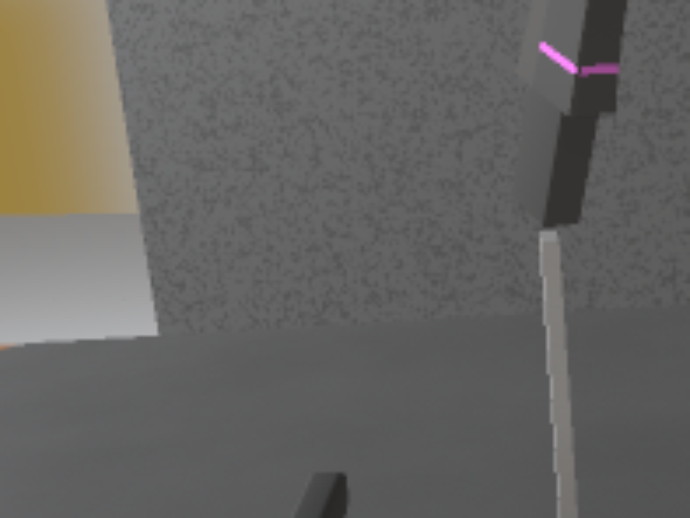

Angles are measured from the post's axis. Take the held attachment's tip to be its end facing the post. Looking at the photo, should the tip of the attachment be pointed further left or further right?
It should be pointed further right.
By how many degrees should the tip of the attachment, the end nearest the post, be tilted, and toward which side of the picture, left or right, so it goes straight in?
12.0° to the right
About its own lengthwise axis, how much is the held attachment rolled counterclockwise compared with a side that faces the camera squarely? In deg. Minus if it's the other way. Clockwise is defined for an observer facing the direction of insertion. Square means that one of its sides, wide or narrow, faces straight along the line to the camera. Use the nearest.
33.2
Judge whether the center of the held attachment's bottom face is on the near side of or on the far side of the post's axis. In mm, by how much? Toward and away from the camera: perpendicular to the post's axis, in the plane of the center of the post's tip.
Unclear from this view: probably between 0.0 mm and 12.0 mm to the far side. I'd look again from closer, or from another side.
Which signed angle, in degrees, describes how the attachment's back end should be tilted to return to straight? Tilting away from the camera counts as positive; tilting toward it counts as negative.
+16.7°
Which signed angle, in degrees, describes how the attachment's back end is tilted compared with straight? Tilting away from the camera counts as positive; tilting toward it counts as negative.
-16.7°
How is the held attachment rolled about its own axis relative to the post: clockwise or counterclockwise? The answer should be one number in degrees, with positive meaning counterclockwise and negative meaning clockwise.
26.5
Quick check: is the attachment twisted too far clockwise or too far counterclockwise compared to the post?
counterclockwise
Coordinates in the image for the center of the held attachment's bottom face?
(544, 209)
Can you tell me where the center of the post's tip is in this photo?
(548, 235)
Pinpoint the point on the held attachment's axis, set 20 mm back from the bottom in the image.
(563, 96)
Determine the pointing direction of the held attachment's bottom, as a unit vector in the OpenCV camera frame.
[-0.14, 0.86, 0.50]
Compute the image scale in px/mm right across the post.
6.1
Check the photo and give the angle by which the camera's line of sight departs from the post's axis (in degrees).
77.9°
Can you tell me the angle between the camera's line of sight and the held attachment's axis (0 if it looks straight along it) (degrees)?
63.3°
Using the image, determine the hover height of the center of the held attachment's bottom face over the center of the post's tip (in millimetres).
4.0 mm
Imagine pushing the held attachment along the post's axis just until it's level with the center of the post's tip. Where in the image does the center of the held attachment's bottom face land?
(546, 232)
